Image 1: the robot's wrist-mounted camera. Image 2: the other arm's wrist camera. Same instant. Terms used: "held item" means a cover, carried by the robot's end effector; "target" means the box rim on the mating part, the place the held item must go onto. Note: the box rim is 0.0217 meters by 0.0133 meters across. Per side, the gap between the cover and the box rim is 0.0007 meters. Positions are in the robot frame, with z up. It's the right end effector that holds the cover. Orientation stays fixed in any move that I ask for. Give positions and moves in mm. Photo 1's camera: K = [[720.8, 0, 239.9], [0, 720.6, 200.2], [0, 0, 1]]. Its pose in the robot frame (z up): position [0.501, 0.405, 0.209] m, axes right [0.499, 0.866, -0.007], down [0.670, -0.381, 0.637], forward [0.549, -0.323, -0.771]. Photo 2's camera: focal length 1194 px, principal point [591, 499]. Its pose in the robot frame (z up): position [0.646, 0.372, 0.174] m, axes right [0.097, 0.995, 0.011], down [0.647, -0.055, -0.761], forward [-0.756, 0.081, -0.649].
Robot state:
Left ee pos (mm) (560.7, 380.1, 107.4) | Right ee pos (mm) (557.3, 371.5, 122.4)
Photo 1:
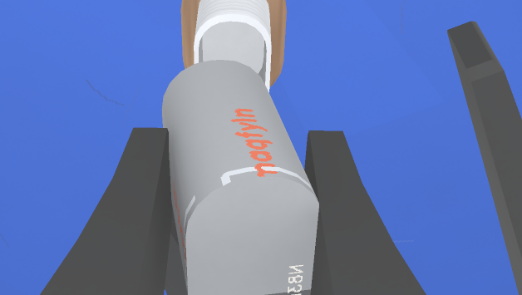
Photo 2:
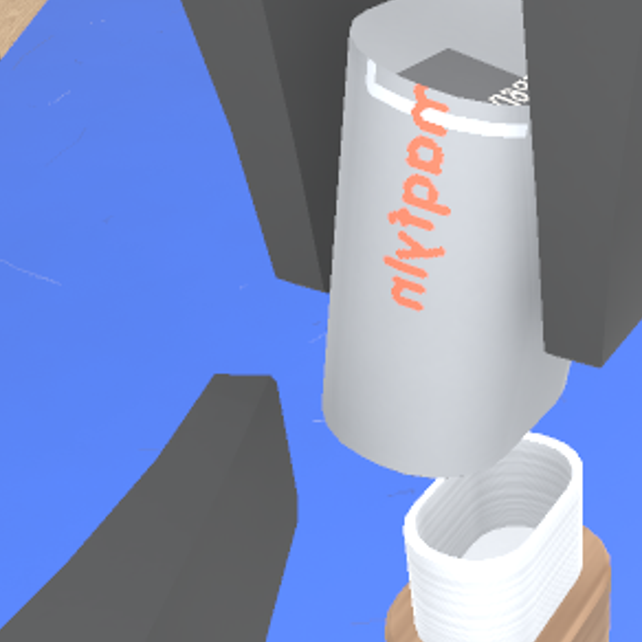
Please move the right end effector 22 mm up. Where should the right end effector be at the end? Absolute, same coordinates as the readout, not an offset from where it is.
(557.3, 371.5, 144.4)
